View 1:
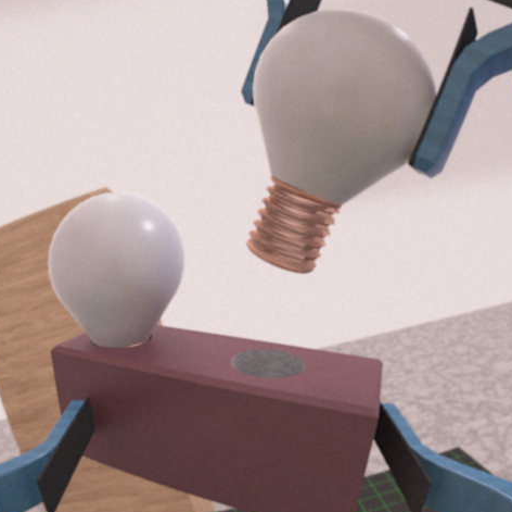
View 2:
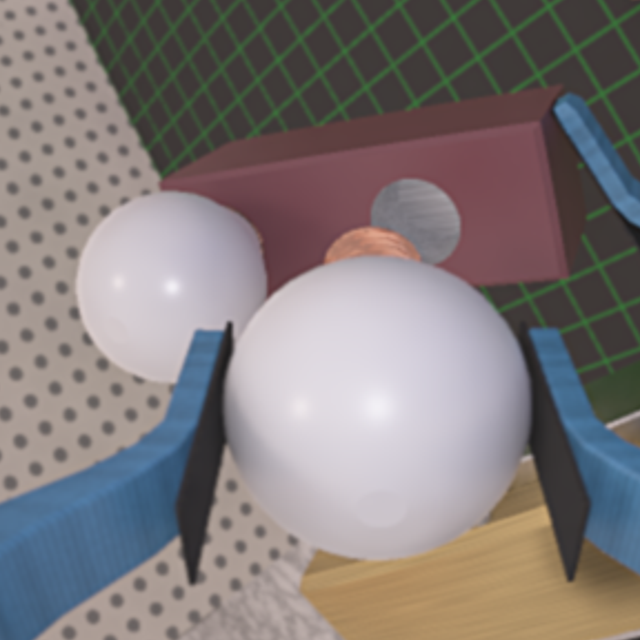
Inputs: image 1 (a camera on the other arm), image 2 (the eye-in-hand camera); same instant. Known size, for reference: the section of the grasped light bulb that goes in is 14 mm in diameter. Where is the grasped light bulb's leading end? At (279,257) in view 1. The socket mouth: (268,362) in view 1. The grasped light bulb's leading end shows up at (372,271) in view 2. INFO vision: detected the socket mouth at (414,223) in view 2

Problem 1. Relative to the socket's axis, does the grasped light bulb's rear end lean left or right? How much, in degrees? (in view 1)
Right, 18.3°
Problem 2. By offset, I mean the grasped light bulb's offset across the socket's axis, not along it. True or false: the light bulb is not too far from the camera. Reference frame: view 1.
False
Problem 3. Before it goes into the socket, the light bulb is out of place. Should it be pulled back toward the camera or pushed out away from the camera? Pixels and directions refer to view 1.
Pulled back
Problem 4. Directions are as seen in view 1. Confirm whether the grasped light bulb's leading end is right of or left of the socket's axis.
Right
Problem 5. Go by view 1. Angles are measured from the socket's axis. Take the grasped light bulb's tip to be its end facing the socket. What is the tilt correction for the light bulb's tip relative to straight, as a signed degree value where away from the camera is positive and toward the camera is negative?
-10.7°
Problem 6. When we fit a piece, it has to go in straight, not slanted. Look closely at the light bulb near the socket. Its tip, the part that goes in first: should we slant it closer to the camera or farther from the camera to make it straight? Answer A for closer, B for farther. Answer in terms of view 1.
A
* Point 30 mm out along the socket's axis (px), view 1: (276,207)
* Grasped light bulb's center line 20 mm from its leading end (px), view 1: (320,156)
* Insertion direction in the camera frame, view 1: [-0.02, 0.93, 0.36]
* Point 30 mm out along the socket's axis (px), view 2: (343,307)
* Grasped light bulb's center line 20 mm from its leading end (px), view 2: (375,347)
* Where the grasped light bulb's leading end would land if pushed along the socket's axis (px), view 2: (418,217)
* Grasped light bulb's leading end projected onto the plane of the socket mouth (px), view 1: (273,361)
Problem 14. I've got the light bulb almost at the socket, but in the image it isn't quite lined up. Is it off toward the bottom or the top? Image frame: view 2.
top
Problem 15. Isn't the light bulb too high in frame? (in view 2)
Yes
